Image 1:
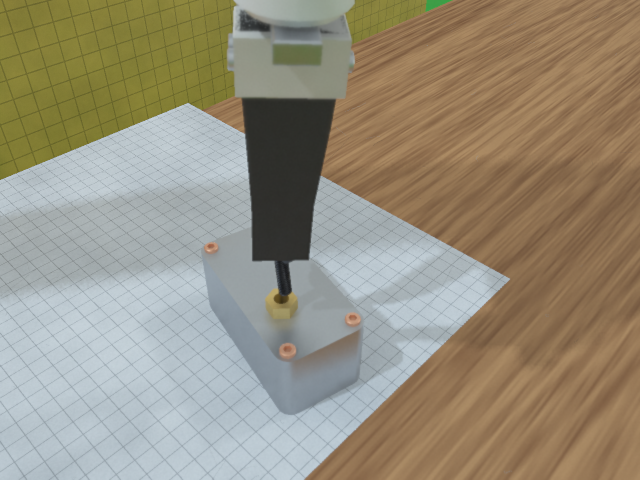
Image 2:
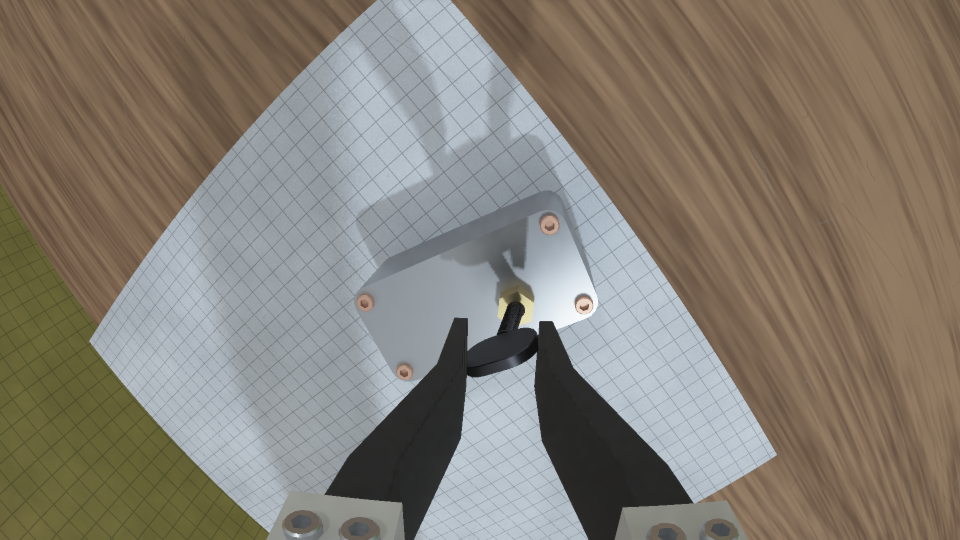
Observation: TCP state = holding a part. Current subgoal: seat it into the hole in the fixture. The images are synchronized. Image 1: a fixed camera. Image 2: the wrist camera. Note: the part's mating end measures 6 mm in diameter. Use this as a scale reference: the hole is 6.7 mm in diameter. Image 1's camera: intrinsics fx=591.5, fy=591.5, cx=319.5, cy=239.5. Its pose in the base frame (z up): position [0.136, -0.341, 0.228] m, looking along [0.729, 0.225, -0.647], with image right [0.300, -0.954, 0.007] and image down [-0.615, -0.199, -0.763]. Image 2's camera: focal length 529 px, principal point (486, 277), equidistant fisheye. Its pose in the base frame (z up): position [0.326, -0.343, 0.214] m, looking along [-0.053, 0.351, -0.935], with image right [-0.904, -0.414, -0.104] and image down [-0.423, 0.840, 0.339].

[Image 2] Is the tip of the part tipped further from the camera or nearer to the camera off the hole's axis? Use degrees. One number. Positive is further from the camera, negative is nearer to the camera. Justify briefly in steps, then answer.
If it were straight, the part would be seen about 24° from end-on
It's seen about 28° from end-on
Its rear end leans 28 - 24 = 4° further from the camera, so its tip points nearer to the camera
Final answer: -4

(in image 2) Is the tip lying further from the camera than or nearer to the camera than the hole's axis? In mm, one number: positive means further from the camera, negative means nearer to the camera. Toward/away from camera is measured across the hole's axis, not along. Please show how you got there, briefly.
Image 2: tip at (515, 309), hole at (515, 310)
Image 1: tip at (285, 291), hole at (281, 298)
Let g be the gap along the axis, d the offset away from image 2's camera, and s the offset to the right in image 2
s ≈ -0.2 mm
In image 2 it looks -0.2 mm out along the axis: 0.4 g + 0.92 d = -0.2
In image 1 it looks 2.7 mm out along the axis: 0.7 g + 0.04 d - 0.72 s = 2.7
Solving: g = 3.8 mm, d = -1.9 mm
Final answer: -1.9

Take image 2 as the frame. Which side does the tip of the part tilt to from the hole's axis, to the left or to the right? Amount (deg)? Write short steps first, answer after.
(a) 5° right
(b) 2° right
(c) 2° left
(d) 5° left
Tip at (515, 309)
30 mm back along its center line: (499, 354)
If it were straight, that would be at (509, 350)
The difference has a component of 9.7 px to the left
At about 3.42 px/mm, that's 9.7 / 3.42 = 2.8 mm
Its rear end leans asin(2.8 / 30) = 5° that way, so its tip points to the right
Final answer: a
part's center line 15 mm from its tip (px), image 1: (281, 263)
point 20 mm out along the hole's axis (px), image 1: (279, 264)
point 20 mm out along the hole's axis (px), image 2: (512, 335)
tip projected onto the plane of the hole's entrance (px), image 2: (515, 305)
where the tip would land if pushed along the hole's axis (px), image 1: (285, 297)

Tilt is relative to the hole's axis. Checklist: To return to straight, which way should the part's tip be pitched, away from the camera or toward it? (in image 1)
The tip should be pitched 6° away from the camera.

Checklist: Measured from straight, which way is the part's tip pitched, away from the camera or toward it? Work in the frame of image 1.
The tip is pitched 6° toward the camera.
